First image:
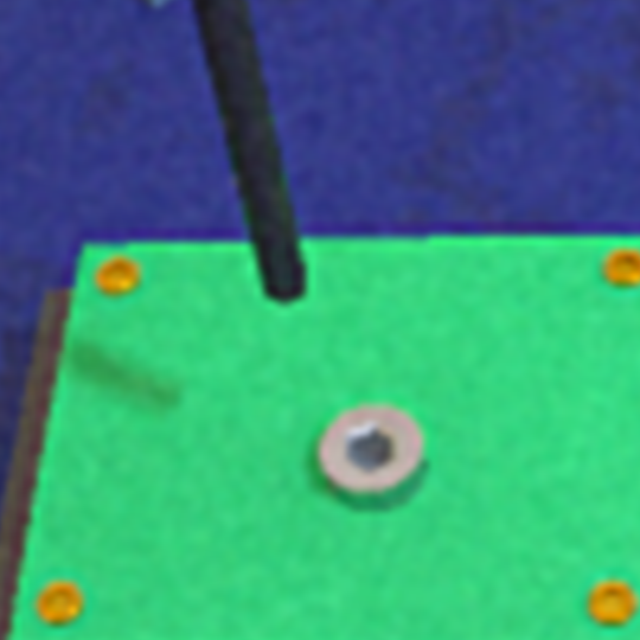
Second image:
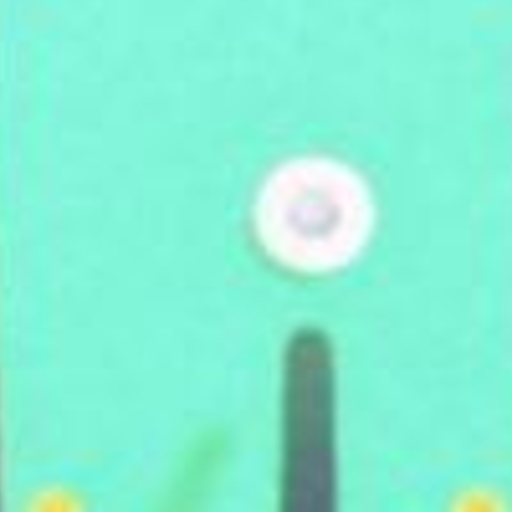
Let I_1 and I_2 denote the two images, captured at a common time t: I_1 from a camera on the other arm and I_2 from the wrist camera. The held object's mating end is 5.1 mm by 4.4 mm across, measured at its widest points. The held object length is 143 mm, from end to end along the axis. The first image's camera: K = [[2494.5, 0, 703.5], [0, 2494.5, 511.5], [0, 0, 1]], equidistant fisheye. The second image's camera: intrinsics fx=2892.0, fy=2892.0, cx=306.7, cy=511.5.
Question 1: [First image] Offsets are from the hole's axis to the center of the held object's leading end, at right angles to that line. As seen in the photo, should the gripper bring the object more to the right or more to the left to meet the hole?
It should bring it more to the right.
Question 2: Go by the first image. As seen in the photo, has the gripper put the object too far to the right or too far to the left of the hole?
It has put it too far to the left.
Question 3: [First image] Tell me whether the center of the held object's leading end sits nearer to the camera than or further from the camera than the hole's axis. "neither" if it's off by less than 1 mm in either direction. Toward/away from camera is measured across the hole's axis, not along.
further
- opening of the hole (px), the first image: (371, 447)
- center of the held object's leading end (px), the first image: (286, 288)
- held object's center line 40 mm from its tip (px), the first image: (224, 20)
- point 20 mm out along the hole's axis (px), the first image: (344, 342)
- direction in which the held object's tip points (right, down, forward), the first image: [0.01, 0.53, 0.85]
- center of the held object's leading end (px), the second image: (308, 346)
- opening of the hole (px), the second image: (314, 214)
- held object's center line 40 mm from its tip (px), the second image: (308, 489)
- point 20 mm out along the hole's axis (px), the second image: (314, 270)
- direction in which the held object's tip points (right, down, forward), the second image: [0.00, -0.34, 0.94]
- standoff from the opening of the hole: 28.7 mm
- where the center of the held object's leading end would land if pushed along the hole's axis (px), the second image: (308, 259)
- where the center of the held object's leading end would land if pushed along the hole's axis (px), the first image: (329, 443)
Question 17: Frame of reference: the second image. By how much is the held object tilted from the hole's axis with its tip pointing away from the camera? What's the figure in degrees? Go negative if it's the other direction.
+1
